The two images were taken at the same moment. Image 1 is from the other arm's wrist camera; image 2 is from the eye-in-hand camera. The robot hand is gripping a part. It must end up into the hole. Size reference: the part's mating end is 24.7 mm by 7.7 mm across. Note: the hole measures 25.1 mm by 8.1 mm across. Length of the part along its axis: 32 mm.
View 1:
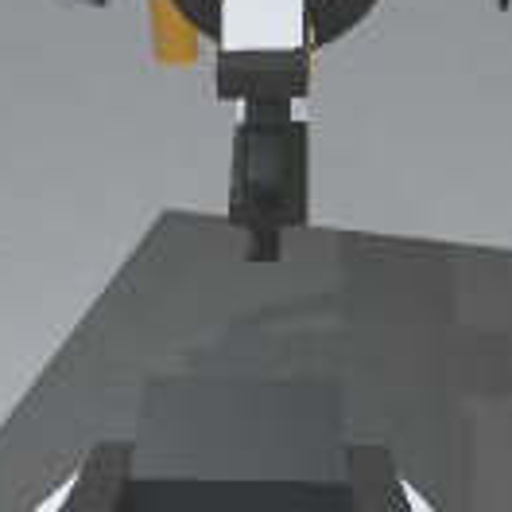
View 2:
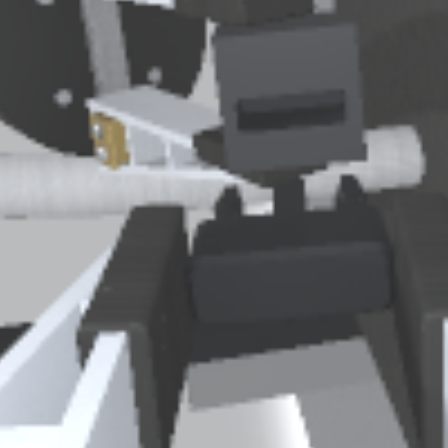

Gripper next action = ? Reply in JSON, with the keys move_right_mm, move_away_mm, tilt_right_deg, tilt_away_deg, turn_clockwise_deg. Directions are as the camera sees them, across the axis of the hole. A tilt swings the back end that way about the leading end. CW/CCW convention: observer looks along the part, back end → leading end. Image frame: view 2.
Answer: {"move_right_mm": -0.1, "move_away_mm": -0.1, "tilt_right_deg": 0, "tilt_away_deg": 0, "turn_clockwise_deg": 0}

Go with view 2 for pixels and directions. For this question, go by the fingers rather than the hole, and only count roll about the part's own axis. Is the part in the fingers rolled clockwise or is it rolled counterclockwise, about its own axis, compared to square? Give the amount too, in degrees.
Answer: counterclockwise, 3°
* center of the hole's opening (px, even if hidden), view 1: (258, 434)
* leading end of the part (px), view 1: (263, 224)
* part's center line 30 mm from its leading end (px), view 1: (266, 141)
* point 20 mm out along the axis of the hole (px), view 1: (260, 348)
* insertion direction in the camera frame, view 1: [-0.02, 0.79, -0.62]
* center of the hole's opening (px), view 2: (291, 111)
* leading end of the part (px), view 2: (291, 200)
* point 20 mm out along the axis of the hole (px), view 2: (291, 137)
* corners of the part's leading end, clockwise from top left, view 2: (223, 185), (355, 173), (359, 215), (229, 227)
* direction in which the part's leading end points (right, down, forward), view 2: [0.04, -0.31, 0.95]
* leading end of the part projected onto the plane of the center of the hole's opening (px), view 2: (292, 111)
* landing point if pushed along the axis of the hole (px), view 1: (259, 434)
